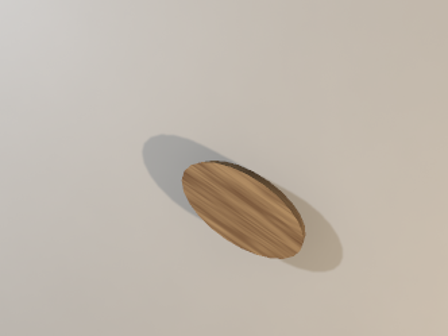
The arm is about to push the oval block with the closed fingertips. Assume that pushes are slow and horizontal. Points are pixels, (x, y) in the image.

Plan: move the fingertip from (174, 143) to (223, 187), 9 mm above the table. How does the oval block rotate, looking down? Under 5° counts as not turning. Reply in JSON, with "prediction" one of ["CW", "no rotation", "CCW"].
{"prediction": "no rotation"}
